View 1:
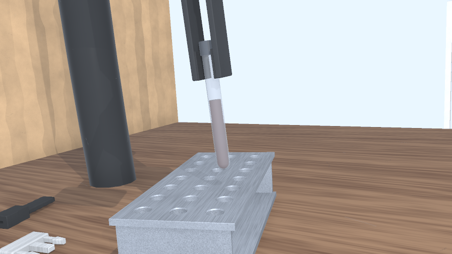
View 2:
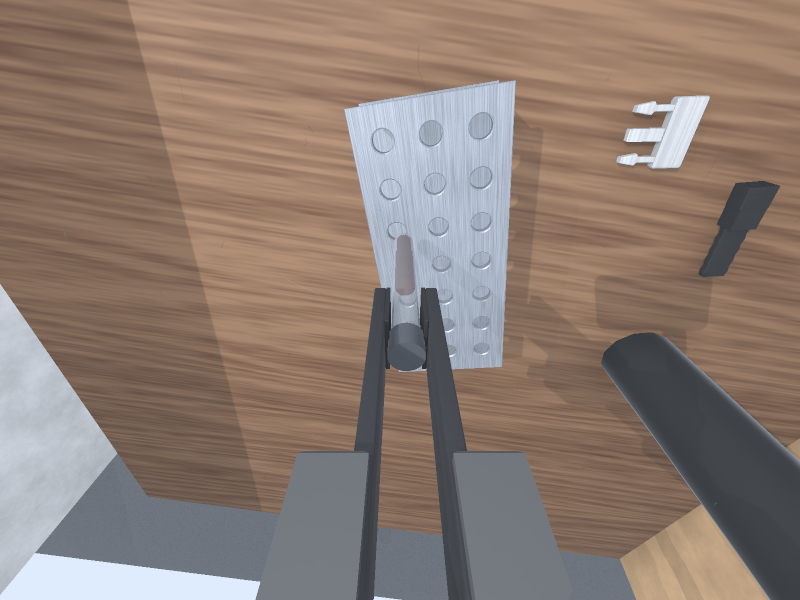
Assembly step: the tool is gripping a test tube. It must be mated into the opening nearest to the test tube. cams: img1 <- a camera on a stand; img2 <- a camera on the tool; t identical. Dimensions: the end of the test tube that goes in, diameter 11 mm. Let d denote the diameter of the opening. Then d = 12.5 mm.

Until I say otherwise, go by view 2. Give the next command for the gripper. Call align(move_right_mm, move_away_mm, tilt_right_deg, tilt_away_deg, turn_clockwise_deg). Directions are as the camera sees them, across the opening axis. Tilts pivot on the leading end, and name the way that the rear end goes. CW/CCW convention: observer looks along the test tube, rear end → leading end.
align(-4.9, 3.3, -4, 2, 0)

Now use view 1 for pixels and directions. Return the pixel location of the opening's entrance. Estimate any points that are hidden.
[232, 187]

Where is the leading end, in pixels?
[224, 169]

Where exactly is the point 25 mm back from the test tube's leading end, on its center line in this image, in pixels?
[220, 139]

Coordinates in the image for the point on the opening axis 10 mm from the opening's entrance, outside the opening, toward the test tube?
[231, 176]

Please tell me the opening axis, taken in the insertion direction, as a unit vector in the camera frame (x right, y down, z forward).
[0.06, 0.99, 0.16]

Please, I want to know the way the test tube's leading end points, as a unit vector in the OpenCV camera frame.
[0.13, 0.98, 0.15]

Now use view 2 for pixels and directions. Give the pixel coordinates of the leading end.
[403, 238]

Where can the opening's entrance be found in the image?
[397, 232]

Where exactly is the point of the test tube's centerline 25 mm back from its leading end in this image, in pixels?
[404, 256]

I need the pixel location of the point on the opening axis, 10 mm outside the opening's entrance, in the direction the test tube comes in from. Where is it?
[395, 238]

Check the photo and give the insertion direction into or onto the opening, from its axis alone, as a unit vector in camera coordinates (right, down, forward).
[0.07, -0.57, 0.82]

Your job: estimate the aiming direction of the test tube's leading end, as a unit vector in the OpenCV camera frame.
[0.00, -0.55, 0.83]

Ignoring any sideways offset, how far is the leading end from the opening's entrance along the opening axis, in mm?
16 mm

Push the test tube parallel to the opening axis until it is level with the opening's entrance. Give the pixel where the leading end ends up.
[405, 228]

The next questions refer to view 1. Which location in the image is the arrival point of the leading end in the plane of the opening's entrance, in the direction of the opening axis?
[225, 188]

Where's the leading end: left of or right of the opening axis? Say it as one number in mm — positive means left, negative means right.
6

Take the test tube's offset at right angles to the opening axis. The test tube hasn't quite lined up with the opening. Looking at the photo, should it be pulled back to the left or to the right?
It should be pulled back to the right.
